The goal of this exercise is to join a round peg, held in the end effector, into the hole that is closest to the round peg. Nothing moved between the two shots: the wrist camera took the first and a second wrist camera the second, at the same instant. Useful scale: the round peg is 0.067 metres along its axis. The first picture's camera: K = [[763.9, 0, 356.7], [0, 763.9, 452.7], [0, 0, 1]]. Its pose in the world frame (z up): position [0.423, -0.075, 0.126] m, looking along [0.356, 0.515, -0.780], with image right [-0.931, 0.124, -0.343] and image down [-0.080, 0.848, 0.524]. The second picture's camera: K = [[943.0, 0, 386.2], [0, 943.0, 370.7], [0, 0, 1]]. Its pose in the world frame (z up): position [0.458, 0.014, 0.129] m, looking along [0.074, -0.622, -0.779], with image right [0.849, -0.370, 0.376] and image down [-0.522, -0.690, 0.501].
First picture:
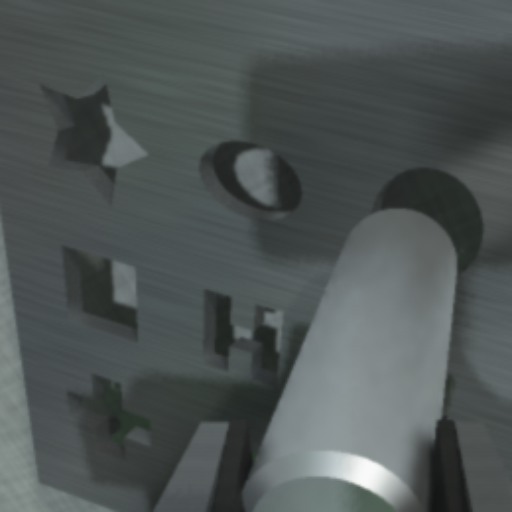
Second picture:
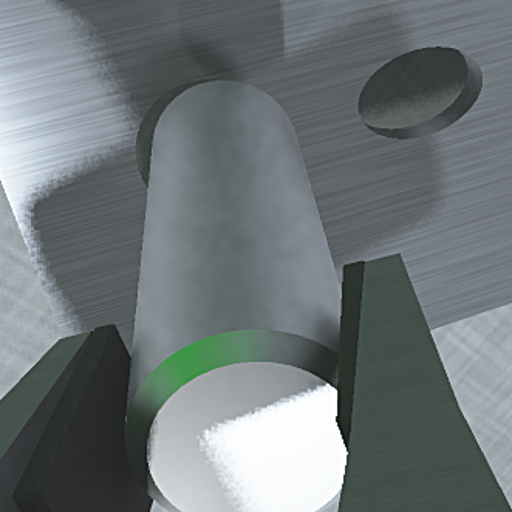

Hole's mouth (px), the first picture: (425, 228)
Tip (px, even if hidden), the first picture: (399, 261)
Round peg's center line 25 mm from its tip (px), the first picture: (381, 333)
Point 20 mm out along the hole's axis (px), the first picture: (390, 266)
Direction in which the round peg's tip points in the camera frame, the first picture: [0.15, -0.60, 0.79]
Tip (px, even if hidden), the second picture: (226, 148)
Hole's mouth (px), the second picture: (207, 150)
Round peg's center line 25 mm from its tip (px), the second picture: (233, 223)
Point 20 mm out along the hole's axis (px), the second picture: (242, 200)
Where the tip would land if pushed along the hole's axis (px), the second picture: (209, 127)
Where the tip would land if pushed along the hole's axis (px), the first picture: (415, 243)
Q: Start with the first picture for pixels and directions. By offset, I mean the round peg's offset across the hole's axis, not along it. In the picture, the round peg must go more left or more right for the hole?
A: More right
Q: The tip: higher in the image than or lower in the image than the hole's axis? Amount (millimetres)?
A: 3 mm lower
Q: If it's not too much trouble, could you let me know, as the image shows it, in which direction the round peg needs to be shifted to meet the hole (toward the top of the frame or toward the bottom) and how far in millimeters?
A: Toward the top of the frame, 3 mm
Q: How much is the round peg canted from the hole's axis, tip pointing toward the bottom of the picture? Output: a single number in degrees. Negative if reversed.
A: -3.3
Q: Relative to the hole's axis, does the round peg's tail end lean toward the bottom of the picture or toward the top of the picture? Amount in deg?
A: 3.3 deg down
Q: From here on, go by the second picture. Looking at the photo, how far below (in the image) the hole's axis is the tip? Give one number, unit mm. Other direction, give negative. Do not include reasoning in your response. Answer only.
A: -3
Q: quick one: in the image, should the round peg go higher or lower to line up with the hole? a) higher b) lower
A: b
